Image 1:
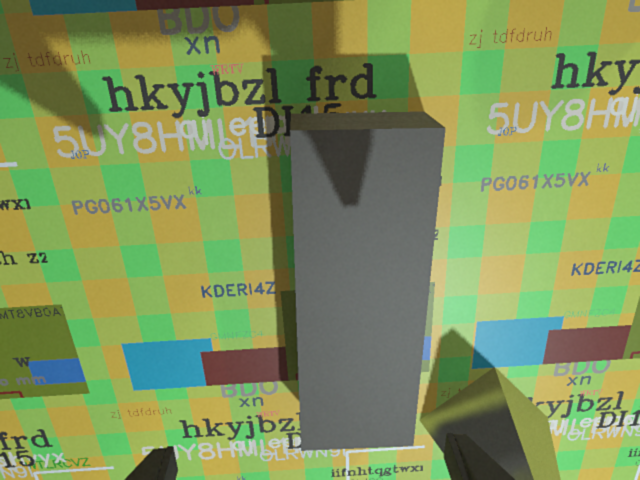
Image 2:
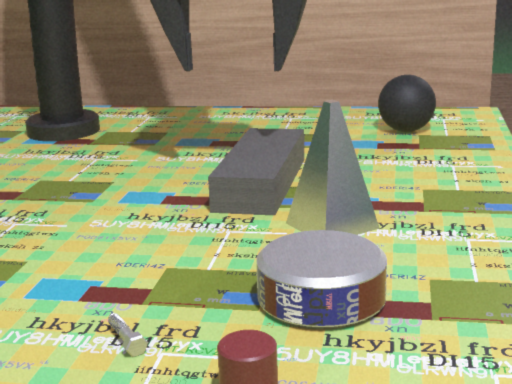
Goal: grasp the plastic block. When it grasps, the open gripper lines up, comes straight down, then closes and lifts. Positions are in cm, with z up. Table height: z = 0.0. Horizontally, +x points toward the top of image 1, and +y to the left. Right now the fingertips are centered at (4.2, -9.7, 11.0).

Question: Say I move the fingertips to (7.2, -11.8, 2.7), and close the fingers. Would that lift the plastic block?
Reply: Yes.
